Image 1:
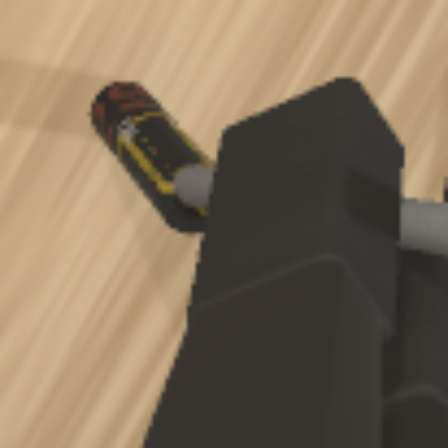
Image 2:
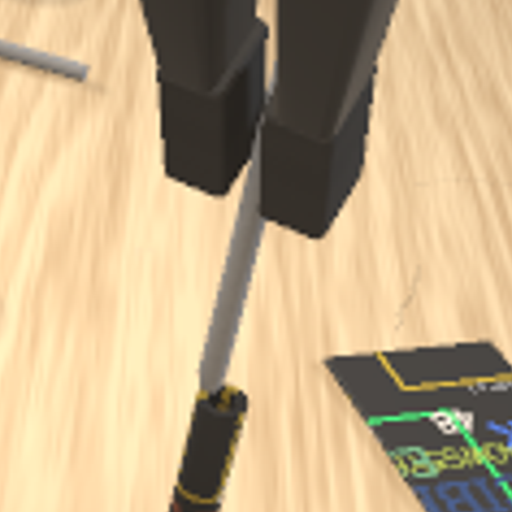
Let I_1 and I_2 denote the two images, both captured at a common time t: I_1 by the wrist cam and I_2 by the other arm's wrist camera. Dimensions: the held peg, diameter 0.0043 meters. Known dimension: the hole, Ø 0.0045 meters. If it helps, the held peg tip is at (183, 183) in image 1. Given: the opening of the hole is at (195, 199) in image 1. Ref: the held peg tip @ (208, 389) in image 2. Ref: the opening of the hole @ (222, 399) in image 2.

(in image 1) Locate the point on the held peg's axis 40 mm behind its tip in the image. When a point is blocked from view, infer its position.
(390, 219)

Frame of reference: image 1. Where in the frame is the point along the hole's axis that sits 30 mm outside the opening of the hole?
(287, 310)

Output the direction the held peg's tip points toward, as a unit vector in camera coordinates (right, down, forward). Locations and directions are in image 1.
[-0.57, -0.10, 0.82]

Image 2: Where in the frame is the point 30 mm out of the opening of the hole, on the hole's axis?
(265, 232)

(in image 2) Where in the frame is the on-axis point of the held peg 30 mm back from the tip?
(256, 197)

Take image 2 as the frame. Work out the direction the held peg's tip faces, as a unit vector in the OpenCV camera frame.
[-0.16, 0.92, 0.36]

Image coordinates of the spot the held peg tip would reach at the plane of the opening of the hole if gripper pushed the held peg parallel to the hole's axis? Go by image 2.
(207, 391)

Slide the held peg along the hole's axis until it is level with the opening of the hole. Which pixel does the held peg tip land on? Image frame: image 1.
(182, 181)

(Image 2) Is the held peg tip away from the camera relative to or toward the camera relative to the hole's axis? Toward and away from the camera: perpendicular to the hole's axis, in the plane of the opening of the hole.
away

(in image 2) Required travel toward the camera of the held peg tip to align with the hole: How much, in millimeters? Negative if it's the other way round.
0.8

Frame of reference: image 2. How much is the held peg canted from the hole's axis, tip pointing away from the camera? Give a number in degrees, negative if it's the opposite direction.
-17

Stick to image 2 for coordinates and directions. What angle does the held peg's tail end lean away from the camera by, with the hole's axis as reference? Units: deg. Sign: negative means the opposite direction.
17

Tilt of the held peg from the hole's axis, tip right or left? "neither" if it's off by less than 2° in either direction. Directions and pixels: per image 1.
left

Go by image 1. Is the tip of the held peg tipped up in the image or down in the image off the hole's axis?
down
